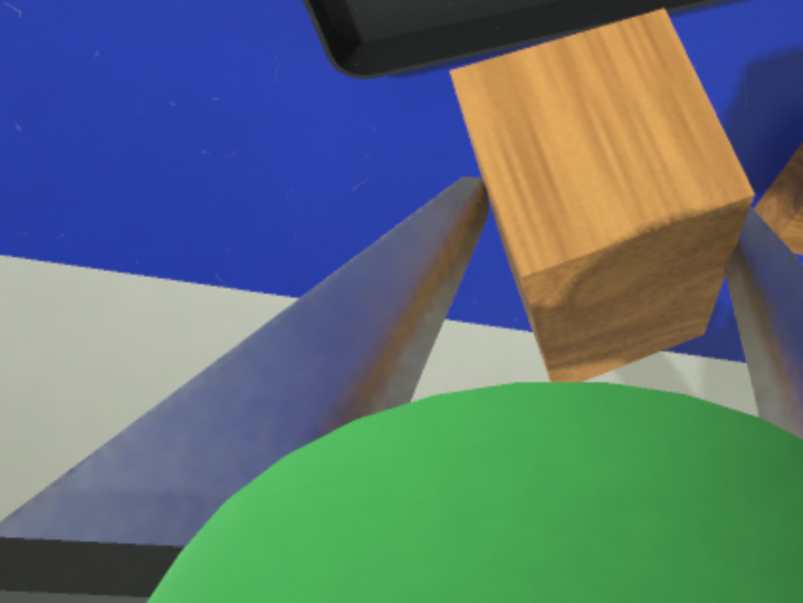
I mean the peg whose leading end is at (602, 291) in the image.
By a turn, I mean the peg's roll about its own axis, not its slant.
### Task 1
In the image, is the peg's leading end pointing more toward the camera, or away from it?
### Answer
away
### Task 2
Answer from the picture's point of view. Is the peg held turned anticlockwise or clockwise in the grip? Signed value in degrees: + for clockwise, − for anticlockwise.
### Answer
-25
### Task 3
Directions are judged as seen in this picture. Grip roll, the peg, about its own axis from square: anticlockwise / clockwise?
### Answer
anticlockwise
